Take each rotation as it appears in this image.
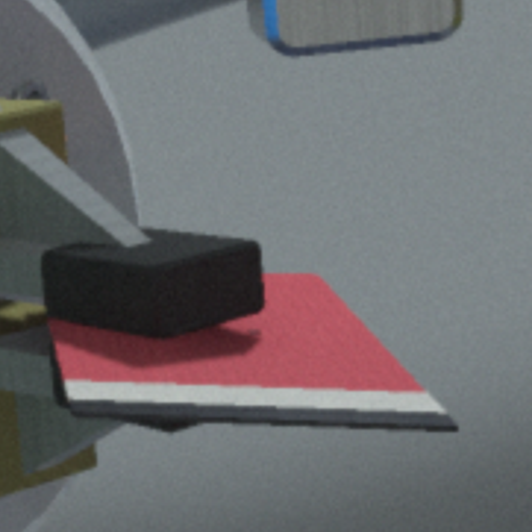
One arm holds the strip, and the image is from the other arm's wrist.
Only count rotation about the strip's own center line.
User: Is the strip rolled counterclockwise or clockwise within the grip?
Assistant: clockwise
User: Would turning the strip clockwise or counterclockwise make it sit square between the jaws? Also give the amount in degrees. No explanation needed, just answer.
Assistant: 7 degrees counterclockwise
